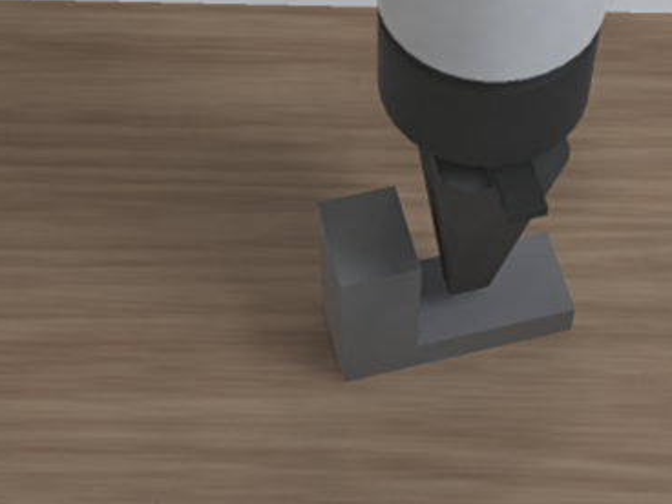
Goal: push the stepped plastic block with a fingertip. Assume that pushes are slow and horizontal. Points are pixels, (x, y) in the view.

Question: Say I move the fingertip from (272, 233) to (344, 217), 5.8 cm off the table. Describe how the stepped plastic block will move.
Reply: It slides, and turns clockwise by about 10° (seen from above).
